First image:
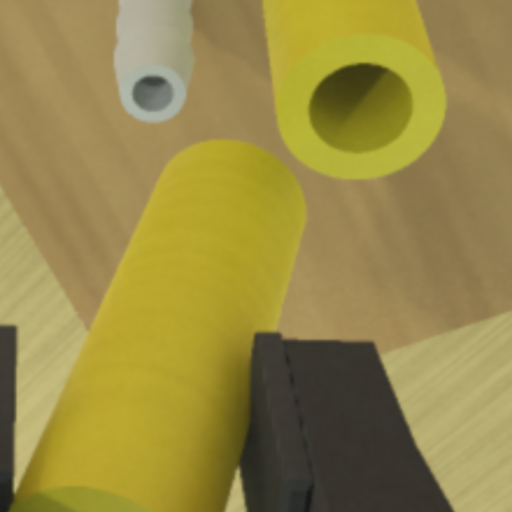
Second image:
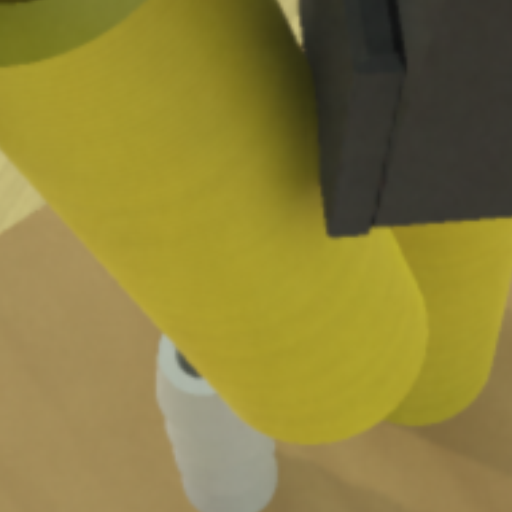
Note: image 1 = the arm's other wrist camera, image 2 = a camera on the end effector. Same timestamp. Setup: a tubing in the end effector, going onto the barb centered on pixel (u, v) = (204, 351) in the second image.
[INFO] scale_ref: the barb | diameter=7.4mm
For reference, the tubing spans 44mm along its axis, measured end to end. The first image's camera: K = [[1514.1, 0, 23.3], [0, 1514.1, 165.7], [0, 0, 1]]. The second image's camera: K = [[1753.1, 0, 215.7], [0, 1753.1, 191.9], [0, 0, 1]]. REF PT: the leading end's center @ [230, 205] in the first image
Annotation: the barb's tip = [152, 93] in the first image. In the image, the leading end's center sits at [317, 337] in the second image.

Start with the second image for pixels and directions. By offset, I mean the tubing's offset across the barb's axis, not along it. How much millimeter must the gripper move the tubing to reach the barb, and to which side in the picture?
6.8 mm to the left
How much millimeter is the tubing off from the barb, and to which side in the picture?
6.8 mm to the right
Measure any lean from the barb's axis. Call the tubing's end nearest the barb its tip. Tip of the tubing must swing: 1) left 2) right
1
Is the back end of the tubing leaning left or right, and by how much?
Left, 12°
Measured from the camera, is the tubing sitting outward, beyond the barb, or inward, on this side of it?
Inward
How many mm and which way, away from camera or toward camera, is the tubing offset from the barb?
4.2 mm toward the camera.
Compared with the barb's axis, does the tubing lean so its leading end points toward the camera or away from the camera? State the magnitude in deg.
Toward, 1°
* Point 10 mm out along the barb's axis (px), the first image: [151, 150]
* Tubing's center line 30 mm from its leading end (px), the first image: [149, 425]
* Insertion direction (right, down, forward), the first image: [0.08, -0.51, 0.85]
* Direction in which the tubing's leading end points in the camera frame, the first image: [0.29, -0.47, 0.83]
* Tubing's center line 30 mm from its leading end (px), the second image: [153, 92]
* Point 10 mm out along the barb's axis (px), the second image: [191, 292]
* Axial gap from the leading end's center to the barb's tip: 11.2 mm
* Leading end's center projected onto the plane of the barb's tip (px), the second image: [319, 400]
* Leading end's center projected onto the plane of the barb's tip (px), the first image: [226, 138]
